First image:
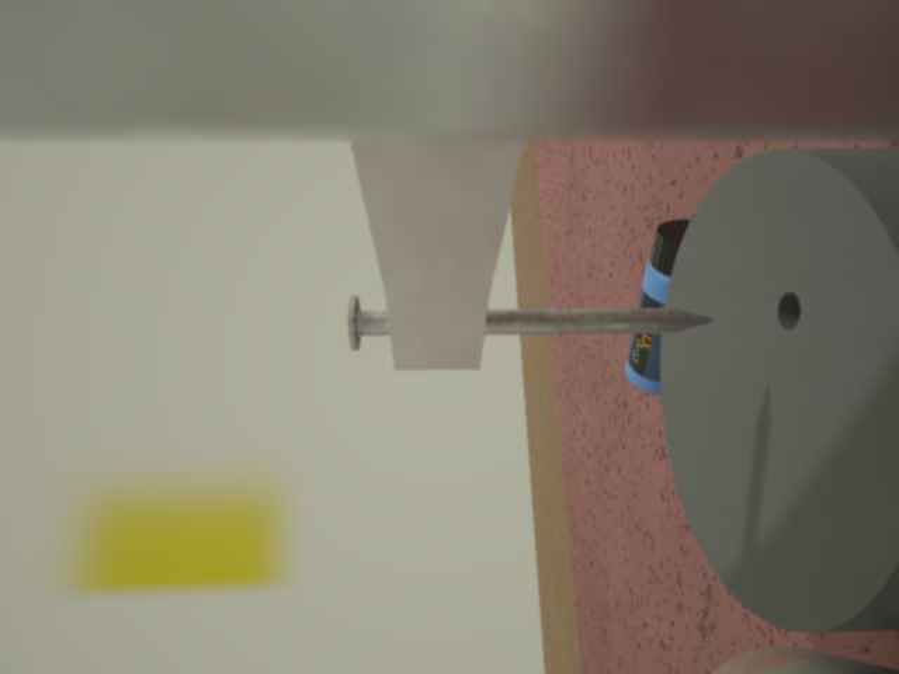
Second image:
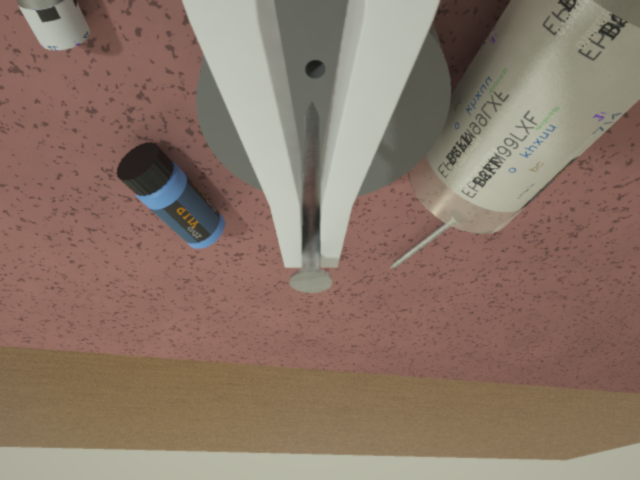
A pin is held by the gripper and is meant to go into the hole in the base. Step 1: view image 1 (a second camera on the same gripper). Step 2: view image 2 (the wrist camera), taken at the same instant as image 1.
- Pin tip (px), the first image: (712, 320)
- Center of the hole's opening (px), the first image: (788, 311)
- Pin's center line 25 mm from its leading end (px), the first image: (575, 321)
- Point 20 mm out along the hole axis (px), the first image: (676, 314)
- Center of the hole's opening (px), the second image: (315, 69)
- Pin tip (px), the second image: (311, 102)
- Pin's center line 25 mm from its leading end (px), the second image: (311, 158)
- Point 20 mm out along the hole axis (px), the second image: (317, 108)
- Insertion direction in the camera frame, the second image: [-0.03, -0.83, 0.56]
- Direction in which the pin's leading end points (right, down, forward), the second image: [0.00, -0.84, 0.54]
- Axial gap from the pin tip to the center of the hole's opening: 11.7 mm
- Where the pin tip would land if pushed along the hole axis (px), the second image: (310, 80)
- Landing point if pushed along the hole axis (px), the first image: (775, 318)
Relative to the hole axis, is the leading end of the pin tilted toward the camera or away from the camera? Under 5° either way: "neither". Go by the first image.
neither
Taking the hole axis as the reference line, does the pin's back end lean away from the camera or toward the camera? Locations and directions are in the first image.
Away
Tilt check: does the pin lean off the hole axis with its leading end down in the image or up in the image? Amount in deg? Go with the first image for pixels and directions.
0.8° down
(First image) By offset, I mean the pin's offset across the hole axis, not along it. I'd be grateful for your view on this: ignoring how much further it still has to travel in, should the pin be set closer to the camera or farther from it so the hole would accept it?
closer
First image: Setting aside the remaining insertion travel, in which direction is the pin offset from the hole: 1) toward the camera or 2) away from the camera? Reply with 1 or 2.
2
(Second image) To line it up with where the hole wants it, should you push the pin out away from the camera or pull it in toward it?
Pull in
